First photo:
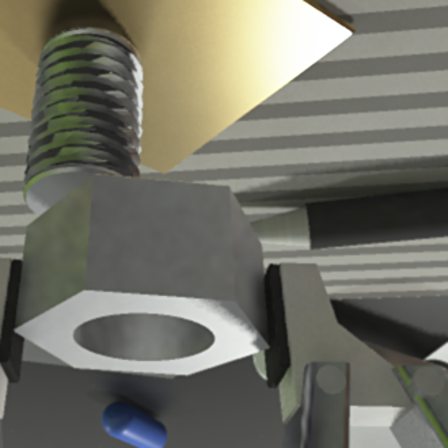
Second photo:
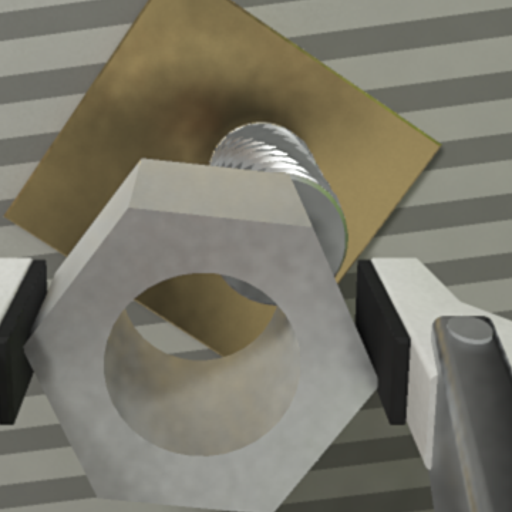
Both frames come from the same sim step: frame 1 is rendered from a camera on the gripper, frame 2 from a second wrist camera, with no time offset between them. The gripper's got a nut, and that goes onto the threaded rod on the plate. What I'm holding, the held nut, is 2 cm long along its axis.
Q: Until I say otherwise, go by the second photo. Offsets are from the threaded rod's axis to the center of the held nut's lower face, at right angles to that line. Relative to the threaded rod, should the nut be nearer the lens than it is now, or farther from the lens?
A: Nearer

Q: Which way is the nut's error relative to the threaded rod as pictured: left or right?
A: Left

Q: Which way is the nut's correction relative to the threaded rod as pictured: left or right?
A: Right

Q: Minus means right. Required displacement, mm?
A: -13.3 mm
